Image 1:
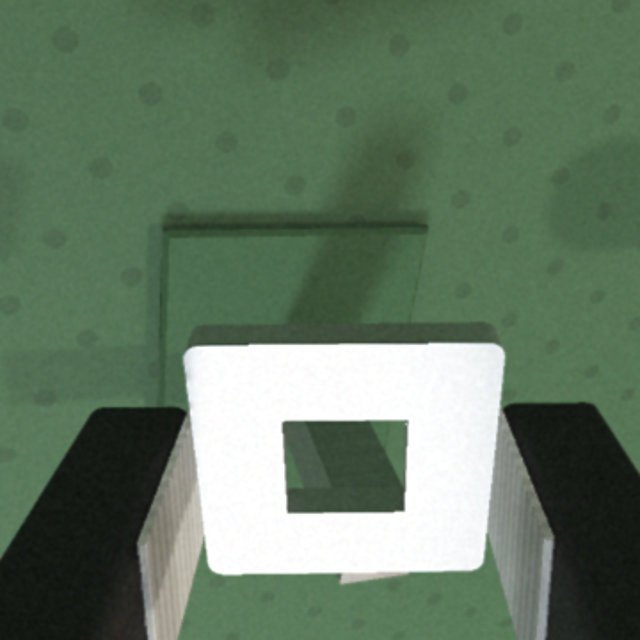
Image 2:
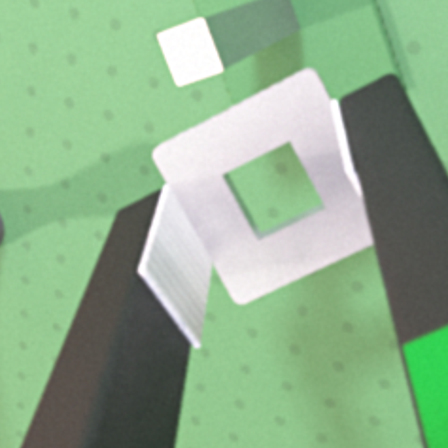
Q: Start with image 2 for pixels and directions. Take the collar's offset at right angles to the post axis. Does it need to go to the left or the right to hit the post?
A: left
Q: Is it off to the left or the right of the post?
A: right
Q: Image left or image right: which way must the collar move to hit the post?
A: Image left
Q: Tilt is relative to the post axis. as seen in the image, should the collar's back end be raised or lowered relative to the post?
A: it should be lowered.
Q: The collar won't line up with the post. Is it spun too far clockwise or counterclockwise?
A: It's spun 8° too far counterclockwise.
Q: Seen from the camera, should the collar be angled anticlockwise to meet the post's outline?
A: No
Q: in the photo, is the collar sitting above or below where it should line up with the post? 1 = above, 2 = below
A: 2
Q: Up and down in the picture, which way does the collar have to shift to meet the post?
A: Up
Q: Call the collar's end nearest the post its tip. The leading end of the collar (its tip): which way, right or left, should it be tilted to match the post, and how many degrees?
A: Right, 15°
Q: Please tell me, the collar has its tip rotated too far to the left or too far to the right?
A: Too far to the left.
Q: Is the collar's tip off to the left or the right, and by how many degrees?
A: The left, 15°
